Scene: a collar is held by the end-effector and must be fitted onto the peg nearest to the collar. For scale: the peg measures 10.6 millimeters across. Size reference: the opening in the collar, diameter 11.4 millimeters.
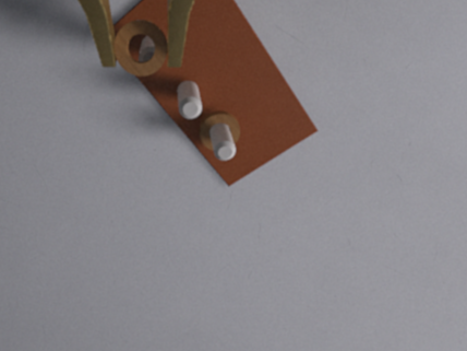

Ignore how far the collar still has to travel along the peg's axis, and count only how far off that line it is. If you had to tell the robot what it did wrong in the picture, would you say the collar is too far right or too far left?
I'd say it's too far left.
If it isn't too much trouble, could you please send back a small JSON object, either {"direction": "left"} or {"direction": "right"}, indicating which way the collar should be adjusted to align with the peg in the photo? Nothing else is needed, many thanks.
{"direction": "right"}
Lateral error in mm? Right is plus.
-3.6 mm
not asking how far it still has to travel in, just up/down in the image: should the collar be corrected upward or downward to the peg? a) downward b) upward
a
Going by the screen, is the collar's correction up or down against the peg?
The correction is down on the screen.
